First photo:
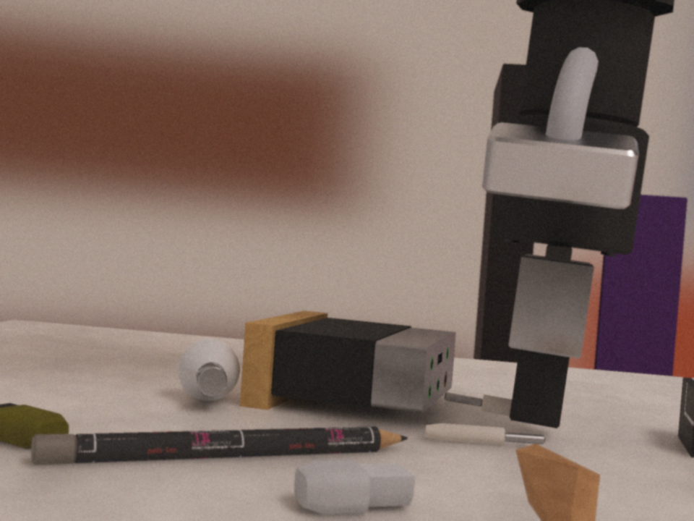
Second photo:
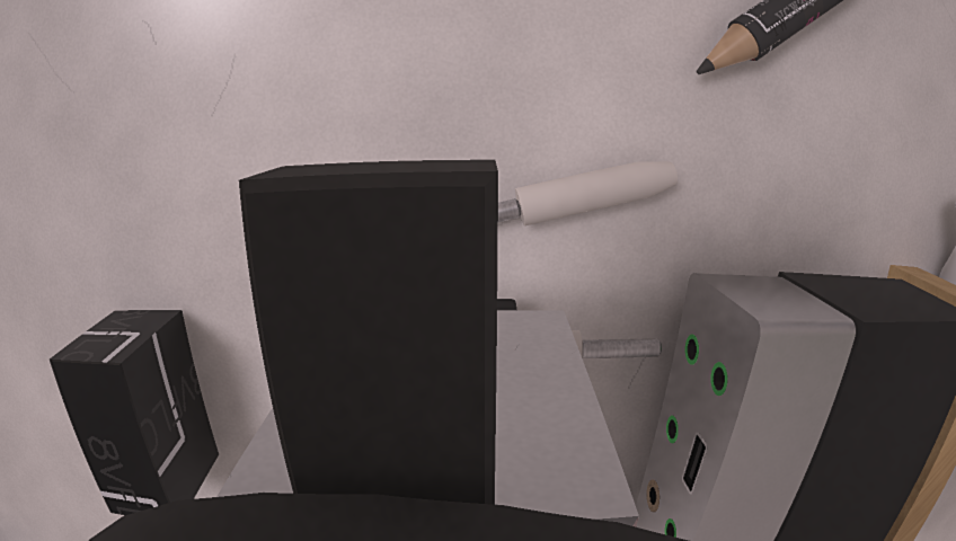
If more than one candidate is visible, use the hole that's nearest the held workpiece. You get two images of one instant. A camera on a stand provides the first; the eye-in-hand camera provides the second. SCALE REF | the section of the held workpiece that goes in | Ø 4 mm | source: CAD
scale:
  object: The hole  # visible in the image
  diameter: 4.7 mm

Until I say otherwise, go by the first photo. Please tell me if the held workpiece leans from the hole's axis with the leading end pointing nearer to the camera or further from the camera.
nearer
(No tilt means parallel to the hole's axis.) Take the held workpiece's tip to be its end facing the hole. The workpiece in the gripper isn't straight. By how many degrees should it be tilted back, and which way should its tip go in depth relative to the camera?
4°, tip away from the camera
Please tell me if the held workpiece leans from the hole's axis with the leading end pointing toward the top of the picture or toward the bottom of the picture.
up
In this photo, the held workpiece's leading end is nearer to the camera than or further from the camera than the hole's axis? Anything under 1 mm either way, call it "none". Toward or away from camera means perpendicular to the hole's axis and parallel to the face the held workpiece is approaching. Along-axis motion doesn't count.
none
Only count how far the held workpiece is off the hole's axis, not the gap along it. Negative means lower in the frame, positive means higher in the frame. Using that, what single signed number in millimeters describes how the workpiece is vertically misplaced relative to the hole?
-1.2 mm
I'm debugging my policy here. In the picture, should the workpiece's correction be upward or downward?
Upward
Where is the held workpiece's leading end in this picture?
(444, 396)
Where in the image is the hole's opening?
(429, 391)
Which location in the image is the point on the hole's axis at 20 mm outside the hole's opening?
(471, 396)
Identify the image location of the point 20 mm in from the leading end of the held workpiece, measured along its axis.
(486, 403)
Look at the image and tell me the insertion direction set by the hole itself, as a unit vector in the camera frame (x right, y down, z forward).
[-0.96, -0.08, 0.28]
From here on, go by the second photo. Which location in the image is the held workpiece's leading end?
(659, 347)
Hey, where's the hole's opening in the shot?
(691, 349)
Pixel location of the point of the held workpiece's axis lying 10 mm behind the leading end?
(615, 348)
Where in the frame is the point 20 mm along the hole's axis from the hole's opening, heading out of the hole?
(606, 349)
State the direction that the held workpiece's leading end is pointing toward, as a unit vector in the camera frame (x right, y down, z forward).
[1.00, 0.00, 0.00]
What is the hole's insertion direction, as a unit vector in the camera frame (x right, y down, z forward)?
[1.00, 0.03, 0.08]
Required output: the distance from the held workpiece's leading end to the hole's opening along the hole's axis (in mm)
7.4
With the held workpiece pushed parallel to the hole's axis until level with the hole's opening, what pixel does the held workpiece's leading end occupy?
(689, 347)
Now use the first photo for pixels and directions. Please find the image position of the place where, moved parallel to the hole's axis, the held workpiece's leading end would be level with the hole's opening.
(429, 394)
